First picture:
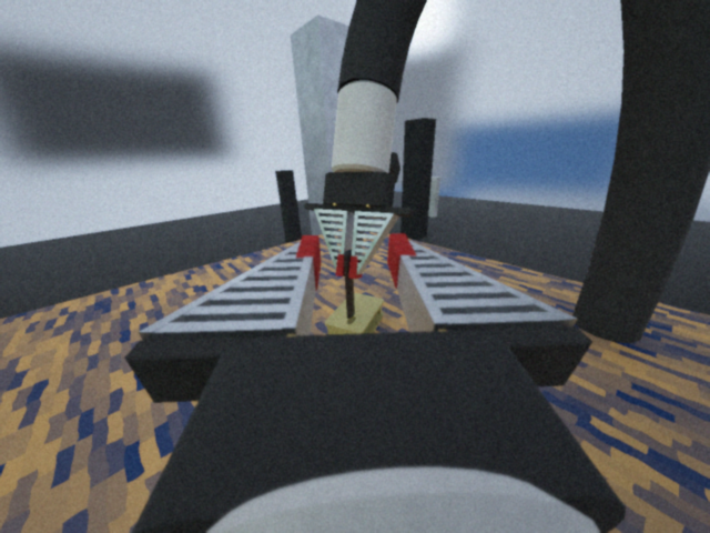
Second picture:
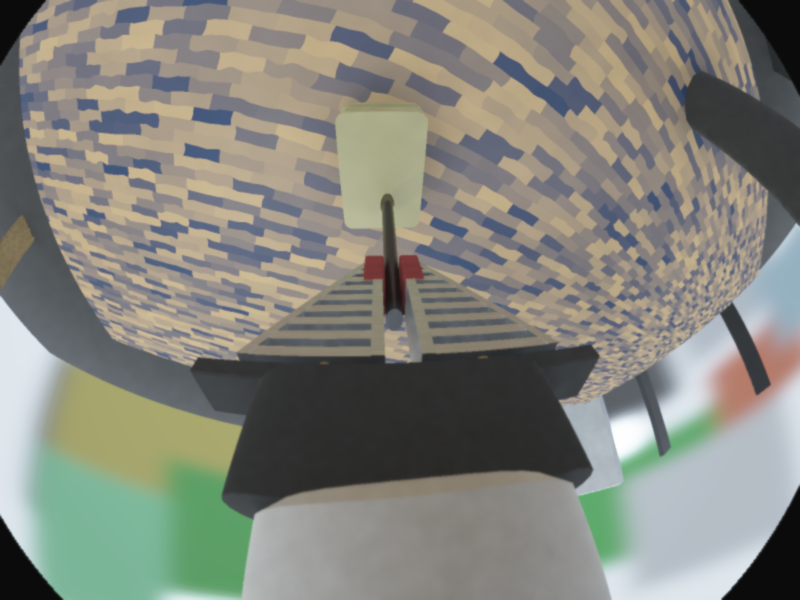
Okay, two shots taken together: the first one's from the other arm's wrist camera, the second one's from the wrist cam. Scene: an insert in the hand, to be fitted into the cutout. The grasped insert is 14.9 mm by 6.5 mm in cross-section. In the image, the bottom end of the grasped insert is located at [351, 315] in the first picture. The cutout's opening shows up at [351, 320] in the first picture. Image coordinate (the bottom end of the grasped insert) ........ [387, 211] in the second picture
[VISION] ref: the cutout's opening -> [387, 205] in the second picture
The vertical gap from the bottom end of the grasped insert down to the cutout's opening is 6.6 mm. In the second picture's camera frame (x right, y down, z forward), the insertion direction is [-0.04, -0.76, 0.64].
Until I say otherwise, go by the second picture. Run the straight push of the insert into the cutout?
Yes. It's lined up and straight, so push it straight in.
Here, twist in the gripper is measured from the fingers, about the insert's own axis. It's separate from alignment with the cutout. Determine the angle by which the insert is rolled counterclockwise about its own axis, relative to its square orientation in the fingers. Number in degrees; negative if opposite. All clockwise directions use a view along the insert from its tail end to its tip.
0
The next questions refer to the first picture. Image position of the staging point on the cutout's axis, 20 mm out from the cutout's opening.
[350, 304]
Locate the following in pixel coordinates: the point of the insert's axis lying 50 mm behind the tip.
[348, 272]
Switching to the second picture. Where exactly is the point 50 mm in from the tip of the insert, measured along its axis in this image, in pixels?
[391, 277]
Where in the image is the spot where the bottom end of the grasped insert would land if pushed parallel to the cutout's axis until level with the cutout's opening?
[387, 205]
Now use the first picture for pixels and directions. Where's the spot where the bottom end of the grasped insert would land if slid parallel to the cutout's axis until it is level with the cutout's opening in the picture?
[351, 320]
